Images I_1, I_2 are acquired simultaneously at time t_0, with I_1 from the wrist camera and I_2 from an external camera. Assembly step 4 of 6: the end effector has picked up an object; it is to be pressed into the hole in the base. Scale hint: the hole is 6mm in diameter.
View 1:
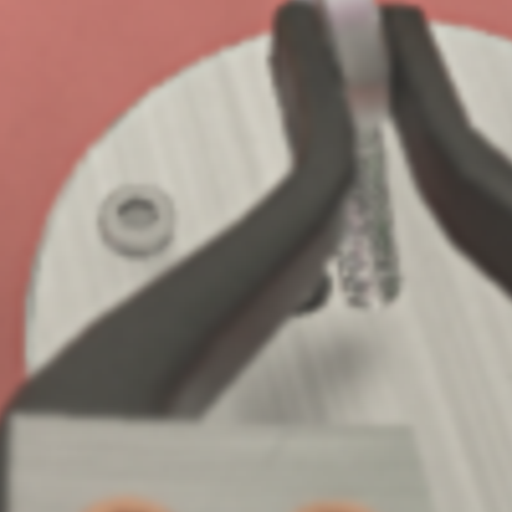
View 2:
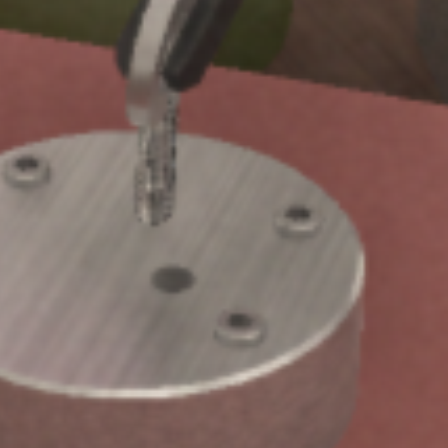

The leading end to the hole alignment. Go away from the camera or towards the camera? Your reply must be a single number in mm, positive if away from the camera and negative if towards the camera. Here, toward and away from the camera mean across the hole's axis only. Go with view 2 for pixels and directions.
-6.0

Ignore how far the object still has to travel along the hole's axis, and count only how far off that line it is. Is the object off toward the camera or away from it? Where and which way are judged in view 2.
away

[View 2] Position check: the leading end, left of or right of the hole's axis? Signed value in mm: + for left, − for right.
2.5

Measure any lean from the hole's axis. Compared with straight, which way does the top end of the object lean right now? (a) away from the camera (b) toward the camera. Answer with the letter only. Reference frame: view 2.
b

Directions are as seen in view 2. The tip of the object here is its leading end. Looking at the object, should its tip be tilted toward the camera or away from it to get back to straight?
toward
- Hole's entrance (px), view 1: (297,285)
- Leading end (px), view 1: (372,289)
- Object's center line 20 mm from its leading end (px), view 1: (346,115)
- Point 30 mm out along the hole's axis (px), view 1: (333,95)
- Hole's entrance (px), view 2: (173,279)
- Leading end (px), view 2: (153,211)
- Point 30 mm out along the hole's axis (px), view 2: (173,78)
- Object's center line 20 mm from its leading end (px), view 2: (158,110)
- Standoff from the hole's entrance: 6.5 mm
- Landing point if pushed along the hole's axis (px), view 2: (153,253)
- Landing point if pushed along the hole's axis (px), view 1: (362,323)

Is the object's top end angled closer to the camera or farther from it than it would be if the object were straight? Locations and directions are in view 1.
It's angled farther from the camera.

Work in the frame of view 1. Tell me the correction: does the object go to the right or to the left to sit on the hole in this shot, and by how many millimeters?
To the left, 6.1 millimeters

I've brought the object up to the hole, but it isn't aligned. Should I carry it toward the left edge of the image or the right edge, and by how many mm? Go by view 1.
The left edge, 6.1 mm
